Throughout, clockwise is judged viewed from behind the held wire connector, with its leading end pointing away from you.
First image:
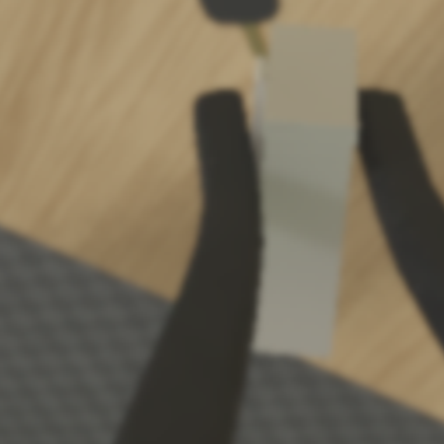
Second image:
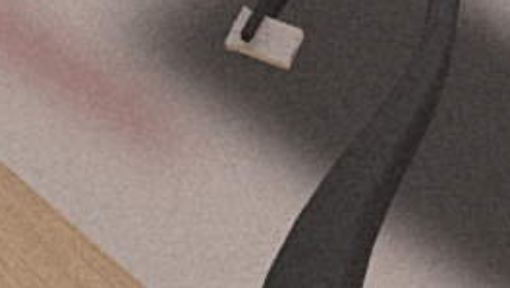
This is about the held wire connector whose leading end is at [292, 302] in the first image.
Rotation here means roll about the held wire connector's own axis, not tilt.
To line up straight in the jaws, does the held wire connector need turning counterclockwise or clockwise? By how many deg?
counterclockwise, 9.0 degrees
